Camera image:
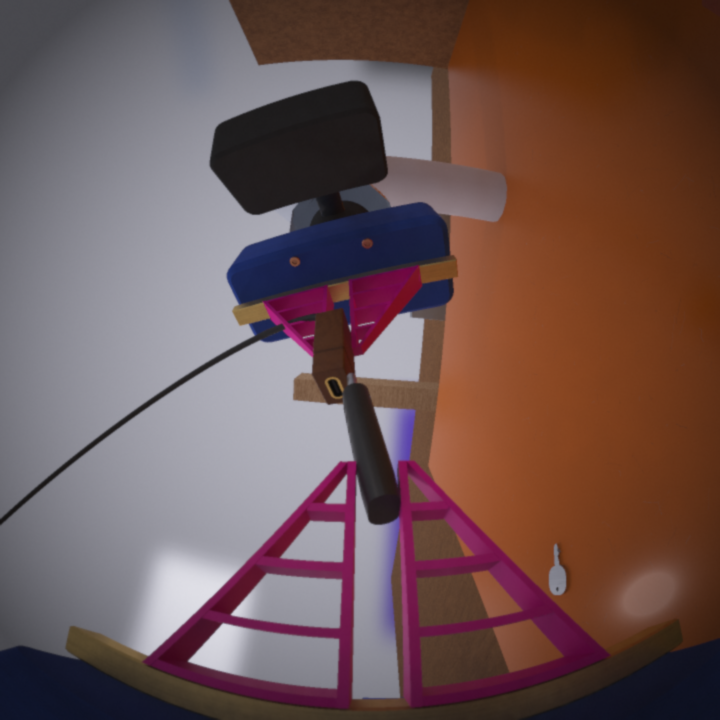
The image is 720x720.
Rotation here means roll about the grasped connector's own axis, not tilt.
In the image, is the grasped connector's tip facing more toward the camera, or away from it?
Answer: away
